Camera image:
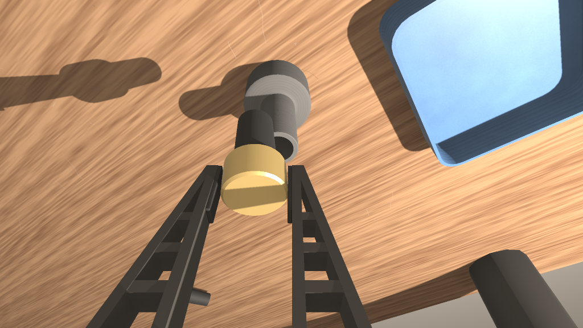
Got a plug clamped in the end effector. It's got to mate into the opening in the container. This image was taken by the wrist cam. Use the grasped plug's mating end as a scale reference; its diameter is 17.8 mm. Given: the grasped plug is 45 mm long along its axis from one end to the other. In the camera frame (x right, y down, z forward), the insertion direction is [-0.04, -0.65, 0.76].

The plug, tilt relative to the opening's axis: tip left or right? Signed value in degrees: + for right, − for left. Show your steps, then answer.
Tip at (255, 124)
30 mm back along its center line: (255, 168)
If it were straight, that would be at (251, 165)
The difference has a component of 3.6 px right
At about 2.51 px/mm, that's 3.6 / 2.51 = 1.4 mm
Its back end leans asin(1.4 / 30) = 3° that way, so its tip points left
So: -3
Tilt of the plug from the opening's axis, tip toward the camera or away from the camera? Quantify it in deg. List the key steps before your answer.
If it were straight, the plug would be seen about 33° from end-on
It's seen about 36° from end-on
Its back end leans 36 - 33 = 3° away from the camera, so its tip points toward the camera
So: Toward, 3 deg
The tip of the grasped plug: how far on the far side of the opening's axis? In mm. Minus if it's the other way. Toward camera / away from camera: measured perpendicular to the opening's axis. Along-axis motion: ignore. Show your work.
Tip at (255, 124), opening at (277, 149)
Gap along the axis ≈ 16.6 mm
Pushed straight in, it lands at (257, 106)
Its miss has a component of 41.9 px toward the camera
Scale that way ≈ 1.52 px/mm
Offset = 41.9 / 1.52 = 27.6 mm
So: -27.6
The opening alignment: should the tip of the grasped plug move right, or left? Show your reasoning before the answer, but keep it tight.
Tip at (255, 124), opening at (277, 149)
Gap along the axis ≈ 16.6 mm
Pushed straight in, it lands at (257, 106)
Its miss has a component of 22.2 px left
Scale that way ≈ 1.83 px/mm
Offset = 22.2 / 1.83 = 12.1 mm
So: Right
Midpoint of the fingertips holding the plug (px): (255, 172)
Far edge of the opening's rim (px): (277, 161)
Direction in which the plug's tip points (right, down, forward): [-0.08, -0.69, 0.72]
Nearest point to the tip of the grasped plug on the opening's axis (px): (277, 168)
